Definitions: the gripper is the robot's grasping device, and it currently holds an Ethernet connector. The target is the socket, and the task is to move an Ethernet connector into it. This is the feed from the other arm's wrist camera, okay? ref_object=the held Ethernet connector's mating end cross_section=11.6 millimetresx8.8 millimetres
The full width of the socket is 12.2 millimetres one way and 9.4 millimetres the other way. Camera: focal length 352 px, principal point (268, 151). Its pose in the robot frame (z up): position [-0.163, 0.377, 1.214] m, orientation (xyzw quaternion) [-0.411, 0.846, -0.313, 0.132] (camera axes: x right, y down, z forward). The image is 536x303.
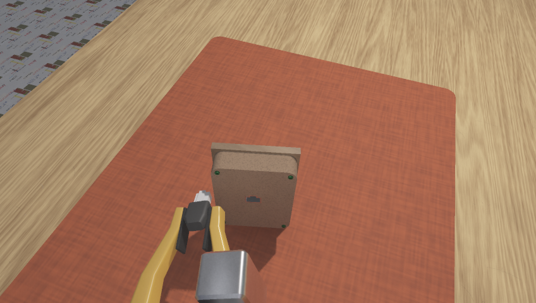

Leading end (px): (204, 195)
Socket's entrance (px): (253, 199)
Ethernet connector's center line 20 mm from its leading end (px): (199, 211)
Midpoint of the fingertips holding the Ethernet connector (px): (200, 210)
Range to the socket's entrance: 31.4 cm
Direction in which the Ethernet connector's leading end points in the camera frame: [0.04, -0.51, 0.86]
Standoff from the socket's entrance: 7.5 mm
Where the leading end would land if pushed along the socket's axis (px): (205, 188)
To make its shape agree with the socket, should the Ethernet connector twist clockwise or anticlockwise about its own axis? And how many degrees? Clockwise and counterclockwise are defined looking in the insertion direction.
Unclear from this view: somewhere between 25° clockwise and 8° anticlockwise. I'd look again from closer, or from another side.
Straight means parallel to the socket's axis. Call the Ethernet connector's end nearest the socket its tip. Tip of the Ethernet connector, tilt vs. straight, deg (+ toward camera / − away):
-19°
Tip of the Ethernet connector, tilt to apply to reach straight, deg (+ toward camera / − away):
19°
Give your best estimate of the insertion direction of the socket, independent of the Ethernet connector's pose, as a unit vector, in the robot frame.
[0.74, -0.67, 0.00]
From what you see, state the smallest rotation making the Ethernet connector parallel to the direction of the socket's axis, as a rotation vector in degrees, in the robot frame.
[-13, -14, 0]
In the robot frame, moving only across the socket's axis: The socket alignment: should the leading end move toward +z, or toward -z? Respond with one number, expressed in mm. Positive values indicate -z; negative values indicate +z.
14.0
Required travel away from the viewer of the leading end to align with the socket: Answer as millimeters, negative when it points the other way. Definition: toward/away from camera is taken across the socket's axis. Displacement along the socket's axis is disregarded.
8.7
